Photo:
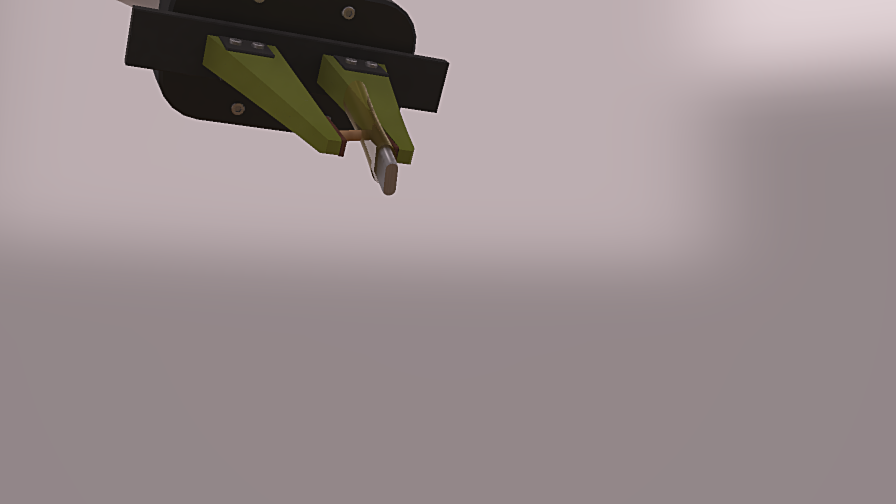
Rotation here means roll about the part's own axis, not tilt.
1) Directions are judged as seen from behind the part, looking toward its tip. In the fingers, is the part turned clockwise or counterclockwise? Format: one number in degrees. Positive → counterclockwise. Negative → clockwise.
-12

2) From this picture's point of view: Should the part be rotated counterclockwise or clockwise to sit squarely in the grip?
clockwise
